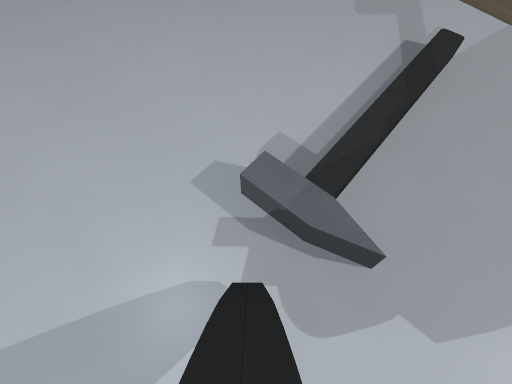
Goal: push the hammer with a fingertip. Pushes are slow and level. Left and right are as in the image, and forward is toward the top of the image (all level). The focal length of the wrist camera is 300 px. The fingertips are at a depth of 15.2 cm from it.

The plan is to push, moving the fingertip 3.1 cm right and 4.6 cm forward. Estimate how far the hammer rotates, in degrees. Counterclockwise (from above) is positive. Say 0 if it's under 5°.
0

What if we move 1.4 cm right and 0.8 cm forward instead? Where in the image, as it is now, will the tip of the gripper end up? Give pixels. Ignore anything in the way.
[275, 272]

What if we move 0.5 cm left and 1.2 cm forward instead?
[238, 264]

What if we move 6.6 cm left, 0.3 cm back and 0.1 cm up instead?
[114, 293]
